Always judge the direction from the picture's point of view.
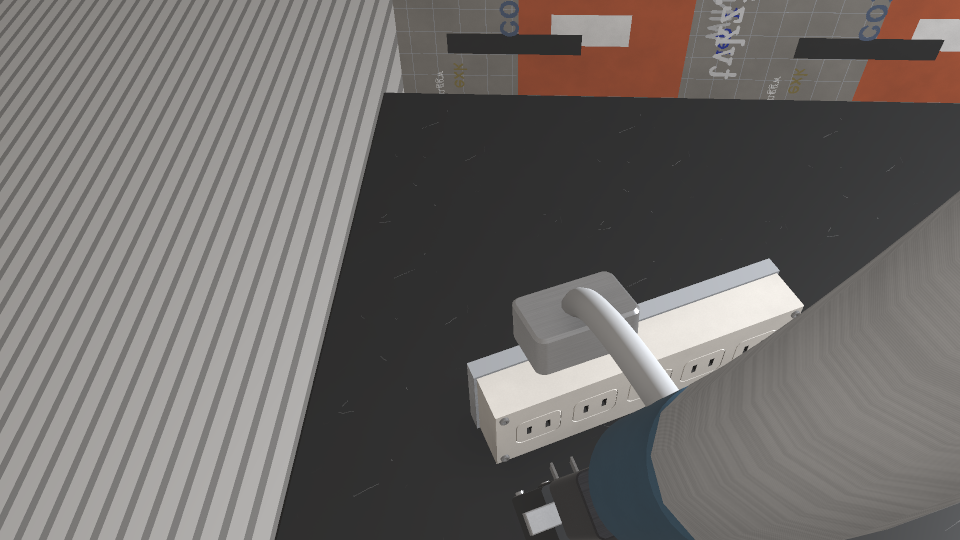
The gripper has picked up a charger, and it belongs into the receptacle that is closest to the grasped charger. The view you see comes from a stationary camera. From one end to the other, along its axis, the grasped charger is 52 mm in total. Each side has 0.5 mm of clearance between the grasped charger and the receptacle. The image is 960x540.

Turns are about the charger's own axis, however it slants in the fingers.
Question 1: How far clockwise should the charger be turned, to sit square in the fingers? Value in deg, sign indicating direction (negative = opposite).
-0.1
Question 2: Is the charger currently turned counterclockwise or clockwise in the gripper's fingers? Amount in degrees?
clockwise, 0.1°
